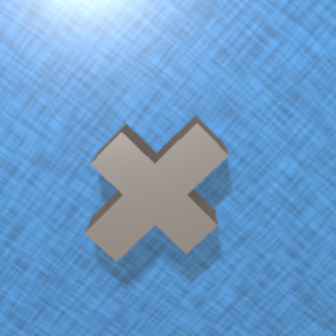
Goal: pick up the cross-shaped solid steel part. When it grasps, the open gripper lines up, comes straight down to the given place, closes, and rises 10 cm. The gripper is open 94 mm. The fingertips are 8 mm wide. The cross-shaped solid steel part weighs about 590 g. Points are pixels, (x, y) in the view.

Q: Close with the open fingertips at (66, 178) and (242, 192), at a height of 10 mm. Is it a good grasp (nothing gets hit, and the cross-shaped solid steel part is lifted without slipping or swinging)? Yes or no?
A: Yes
